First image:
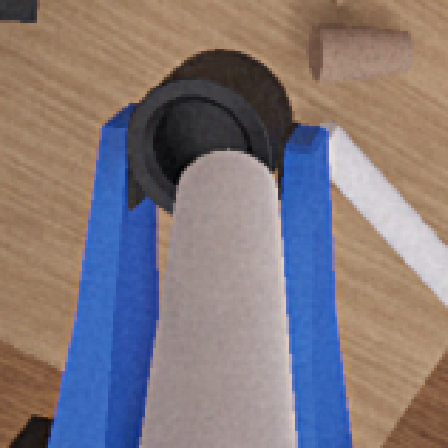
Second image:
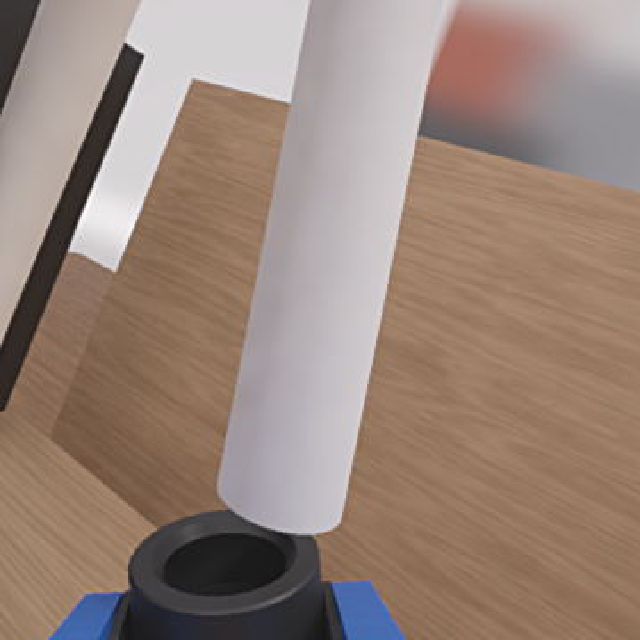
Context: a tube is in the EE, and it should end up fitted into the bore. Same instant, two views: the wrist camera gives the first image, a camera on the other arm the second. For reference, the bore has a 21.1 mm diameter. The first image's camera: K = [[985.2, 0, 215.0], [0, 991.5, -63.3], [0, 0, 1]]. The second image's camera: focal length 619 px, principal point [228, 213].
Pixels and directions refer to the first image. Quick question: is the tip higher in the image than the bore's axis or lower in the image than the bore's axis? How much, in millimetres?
4.7 mm lower
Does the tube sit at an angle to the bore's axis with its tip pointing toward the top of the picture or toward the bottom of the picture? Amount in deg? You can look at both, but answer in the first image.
3° up
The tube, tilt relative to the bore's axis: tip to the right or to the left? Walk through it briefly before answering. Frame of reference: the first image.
Tip at [227, 198]
50 mm back along its center line: [221, 352]
If it were straight, that would be at [139, 331]
The difference has a component of 80.0 px to the right
At about 6.32 px/mm, that's 80.0 / 6.32 = 12.7 mm
Its rear end leans asin(12.7 / 50) = 15° that way, so its tip points to the left
Answer: left
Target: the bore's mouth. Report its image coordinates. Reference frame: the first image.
[196, 151]
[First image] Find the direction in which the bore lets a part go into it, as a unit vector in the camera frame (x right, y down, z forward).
[0.28, -0.15, 0.95]
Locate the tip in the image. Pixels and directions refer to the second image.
[278, 498]
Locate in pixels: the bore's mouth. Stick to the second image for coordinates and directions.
[224, 552]
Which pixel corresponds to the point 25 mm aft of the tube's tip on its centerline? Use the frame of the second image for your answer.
[307, 349]
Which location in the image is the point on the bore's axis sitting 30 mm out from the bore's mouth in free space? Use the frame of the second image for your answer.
[211, 376]
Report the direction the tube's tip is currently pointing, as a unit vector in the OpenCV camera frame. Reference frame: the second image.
[-0.19, 0.98, 0.03]
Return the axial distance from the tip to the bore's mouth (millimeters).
10.7
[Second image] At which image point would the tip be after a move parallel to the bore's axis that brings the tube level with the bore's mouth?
[283, 563]
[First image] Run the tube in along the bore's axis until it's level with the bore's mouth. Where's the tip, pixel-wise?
[240, 178]
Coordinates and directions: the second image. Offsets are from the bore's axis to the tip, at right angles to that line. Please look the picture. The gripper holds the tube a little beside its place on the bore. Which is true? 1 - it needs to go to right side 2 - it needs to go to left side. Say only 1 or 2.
2
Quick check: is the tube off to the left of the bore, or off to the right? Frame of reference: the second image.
It's off to the right.
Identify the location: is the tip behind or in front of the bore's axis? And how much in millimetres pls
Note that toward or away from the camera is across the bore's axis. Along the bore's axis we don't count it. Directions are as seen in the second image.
4.7 mm in front
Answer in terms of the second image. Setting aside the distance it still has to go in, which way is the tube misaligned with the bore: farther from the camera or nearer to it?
Nearer
